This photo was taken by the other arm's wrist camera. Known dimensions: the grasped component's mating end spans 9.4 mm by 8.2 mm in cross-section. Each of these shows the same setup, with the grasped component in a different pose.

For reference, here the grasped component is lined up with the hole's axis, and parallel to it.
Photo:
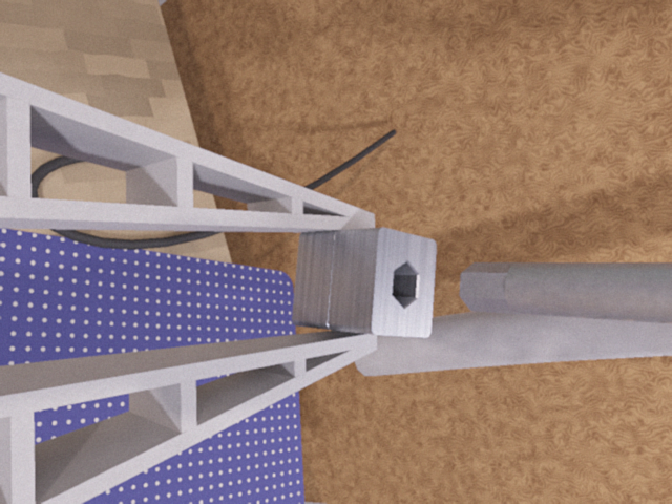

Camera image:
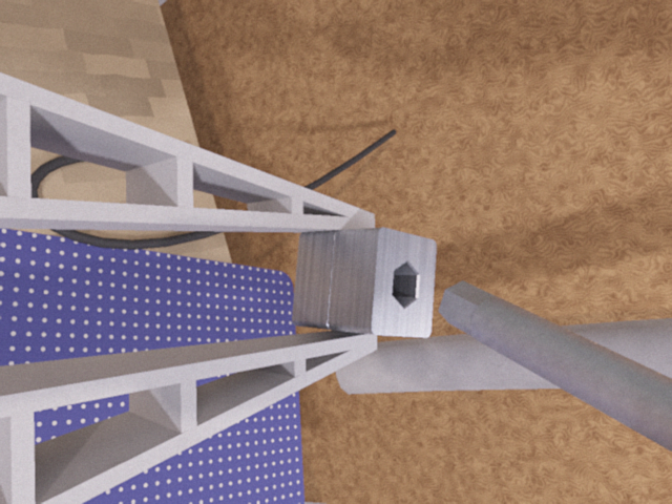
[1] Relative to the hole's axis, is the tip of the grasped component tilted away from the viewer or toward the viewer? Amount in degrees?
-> away, 12°

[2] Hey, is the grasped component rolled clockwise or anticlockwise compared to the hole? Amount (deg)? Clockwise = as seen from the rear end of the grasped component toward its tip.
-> anticlockwise, 2°

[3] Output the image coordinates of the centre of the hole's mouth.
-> (406, 284)

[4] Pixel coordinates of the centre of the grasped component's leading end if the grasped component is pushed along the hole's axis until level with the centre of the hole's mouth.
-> (417, 299)

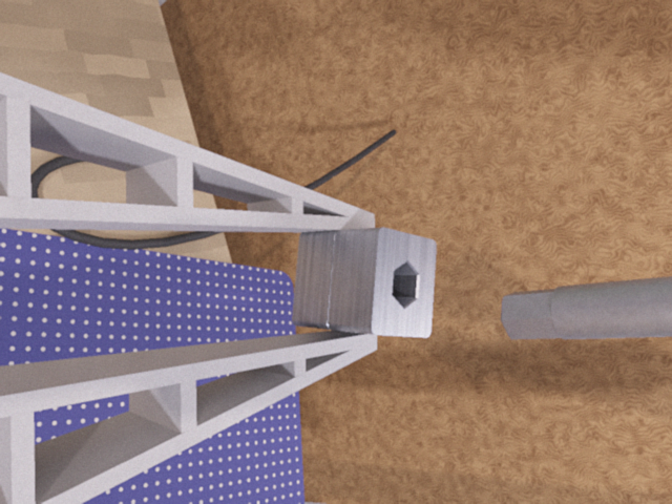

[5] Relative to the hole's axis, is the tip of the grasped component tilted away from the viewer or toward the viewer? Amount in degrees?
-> toward, 1°

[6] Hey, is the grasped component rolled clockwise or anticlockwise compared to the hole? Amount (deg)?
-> clockwise, 16°

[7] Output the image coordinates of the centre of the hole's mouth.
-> (406, 284)

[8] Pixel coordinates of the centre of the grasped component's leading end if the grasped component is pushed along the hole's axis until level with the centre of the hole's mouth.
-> (412, 309)

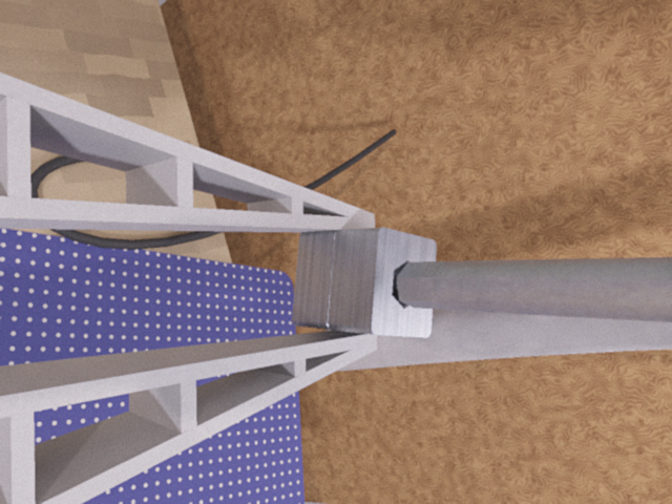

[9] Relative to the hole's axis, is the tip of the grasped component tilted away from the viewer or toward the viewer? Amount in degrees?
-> away, 2°

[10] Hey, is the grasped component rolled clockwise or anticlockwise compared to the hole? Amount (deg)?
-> anticlockwise, 16°

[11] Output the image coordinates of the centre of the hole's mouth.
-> (406, 284)

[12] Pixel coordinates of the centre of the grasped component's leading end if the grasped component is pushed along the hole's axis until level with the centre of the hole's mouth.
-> (392, 284)

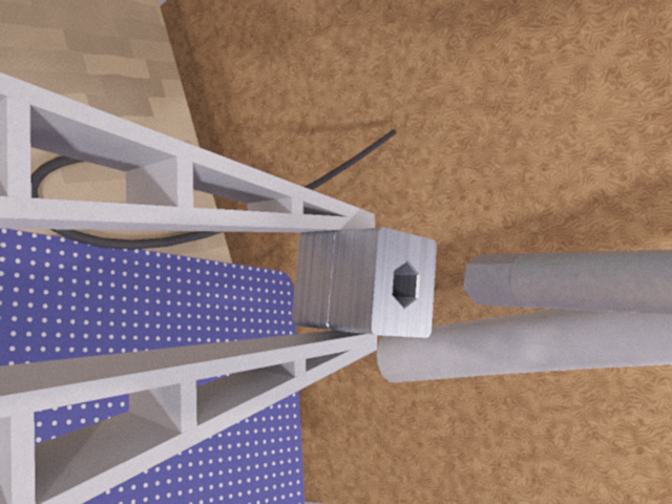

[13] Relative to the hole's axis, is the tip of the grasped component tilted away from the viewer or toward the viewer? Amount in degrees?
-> away, 3°

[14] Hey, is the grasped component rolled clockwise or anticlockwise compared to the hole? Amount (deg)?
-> 0°

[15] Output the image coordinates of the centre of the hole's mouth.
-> (406, 284)

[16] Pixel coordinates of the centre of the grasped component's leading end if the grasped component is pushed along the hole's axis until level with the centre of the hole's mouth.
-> (393, 277)

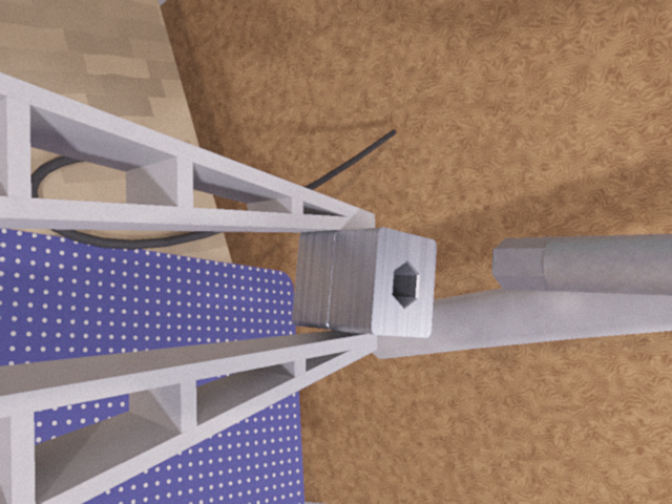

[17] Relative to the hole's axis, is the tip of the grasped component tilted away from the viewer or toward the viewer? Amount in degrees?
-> toward, 1°

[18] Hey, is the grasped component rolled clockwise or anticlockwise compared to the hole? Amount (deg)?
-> anticlockwise, 2°

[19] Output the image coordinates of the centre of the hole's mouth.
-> (406, 284)

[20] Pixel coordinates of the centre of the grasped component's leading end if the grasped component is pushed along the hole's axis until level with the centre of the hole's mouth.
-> (399, 263)

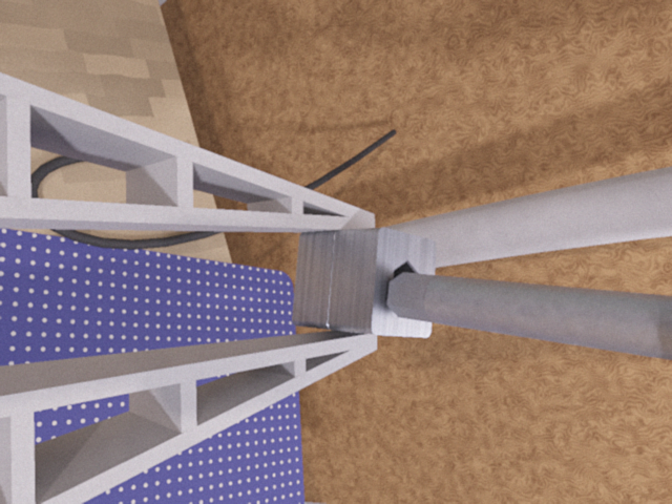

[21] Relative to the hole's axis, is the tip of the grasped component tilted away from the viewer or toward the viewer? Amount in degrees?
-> 0°

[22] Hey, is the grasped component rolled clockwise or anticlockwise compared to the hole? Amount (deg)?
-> 0°

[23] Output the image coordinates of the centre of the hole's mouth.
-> (406, 284)

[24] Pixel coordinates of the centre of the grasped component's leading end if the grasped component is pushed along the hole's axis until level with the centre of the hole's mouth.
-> (395, 294)
